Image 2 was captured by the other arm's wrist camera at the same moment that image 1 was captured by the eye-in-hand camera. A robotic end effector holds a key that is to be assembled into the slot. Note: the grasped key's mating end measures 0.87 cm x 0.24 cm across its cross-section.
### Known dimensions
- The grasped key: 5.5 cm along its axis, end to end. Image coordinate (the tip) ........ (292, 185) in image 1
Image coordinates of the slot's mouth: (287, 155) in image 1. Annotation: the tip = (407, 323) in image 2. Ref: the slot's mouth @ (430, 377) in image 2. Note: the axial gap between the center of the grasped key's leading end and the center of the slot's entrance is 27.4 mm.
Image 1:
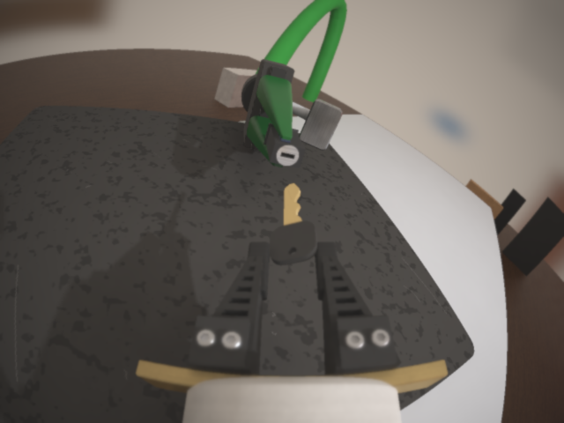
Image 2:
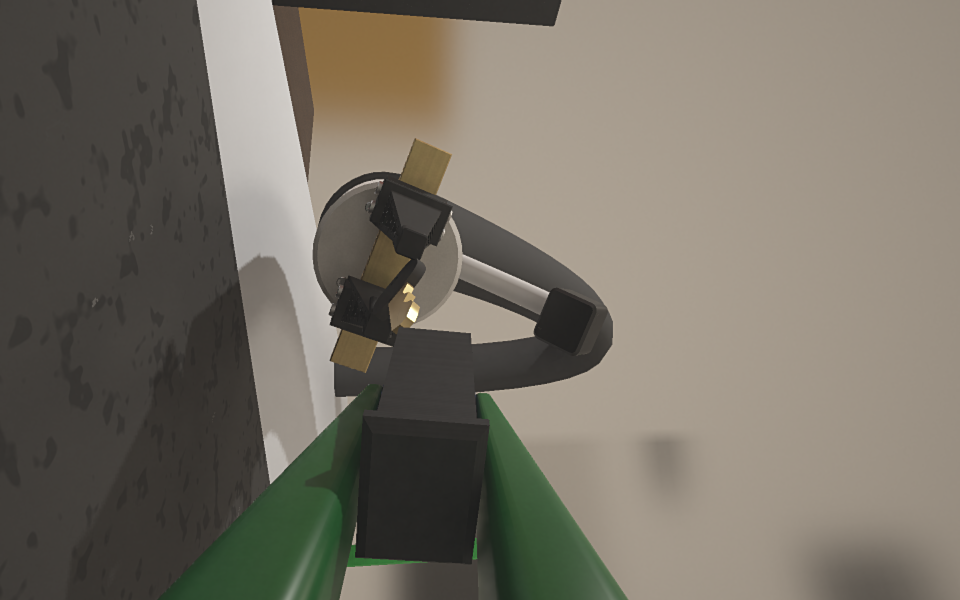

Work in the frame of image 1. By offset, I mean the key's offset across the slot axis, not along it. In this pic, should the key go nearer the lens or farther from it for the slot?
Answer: Nearer
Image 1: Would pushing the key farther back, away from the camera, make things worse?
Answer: Yes
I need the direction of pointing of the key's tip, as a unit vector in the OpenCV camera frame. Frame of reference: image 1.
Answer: [0.02, -0.65, 0.76]
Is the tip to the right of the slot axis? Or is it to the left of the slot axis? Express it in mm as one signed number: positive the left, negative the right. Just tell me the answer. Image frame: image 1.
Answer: 3.2
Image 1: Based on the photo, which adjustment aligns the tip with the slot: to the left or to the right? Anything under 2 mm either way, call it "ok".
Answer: Right
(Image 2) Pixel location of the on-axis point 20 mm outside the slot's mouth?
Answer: (434, 340)
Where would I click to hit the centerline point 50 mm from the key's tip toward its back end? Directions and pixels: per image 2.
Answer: (398, 285)
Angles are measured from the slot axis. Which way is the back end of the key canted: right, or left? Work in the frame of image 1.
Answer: It's canted left.
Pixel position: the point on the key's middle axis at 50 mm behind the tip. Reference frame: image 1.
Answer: (293, 251)
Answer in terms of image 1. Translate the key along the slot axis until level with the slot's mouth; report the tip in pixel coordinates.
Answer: (285, 165)
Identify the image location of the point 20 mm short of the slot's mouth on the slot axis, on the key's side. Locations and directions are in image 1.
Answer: (292, 168)
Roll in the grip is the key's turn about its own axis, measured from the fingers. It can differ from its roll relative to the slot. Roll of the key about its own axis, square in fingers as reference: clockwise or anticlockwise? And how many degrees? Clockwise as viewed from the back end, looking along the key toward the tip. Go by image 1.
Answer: Anticlockwise, 18.1 deg
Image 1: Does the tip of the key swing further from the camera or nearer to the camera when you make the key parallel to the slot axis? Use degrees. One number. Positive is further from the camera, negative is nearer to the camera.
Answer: 2.7
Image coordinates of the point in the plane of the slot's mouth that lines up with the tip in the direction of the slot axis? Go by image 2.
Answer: (396, 370)
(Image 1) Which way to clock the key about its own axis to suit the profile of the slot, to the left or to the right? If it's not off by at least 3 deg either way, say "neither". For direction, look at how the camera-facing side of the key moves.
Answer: Right
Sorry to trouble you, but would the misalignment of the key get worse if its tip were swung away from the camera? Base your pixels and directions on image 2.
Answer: No
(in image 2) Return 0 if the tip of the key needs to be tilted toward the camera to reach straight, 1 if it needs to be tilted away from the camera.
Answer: 1
